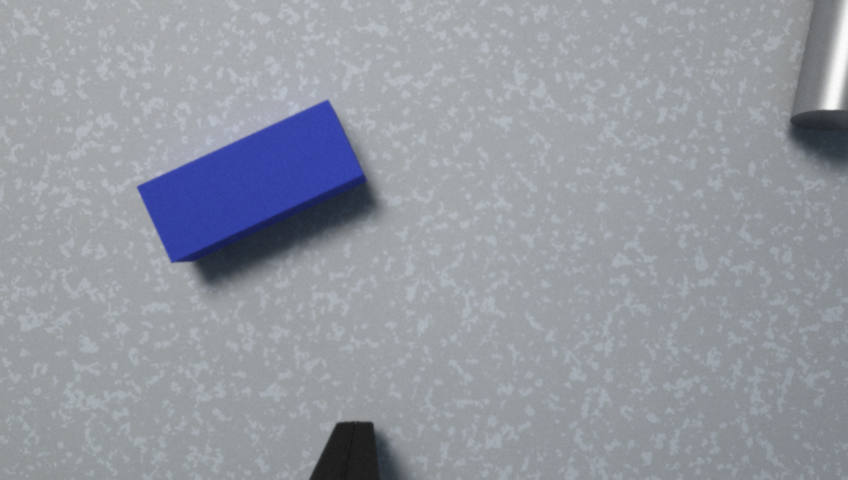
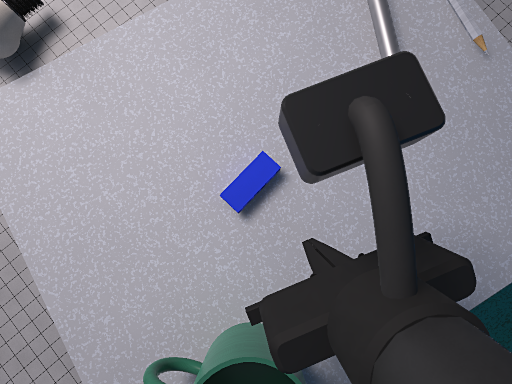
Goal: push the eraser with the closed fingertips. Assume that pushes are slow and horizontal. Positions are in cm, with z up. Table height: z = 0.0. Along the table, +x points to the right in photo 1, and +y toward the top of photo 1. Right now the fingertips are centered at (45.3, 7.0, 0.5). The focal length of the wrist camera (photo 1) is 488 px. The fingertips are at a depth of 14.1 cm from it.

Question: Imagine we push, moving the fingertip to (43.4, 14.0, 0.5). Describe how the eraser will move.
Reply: It slides, and turns counterclockwise by about 15° (seen from above).
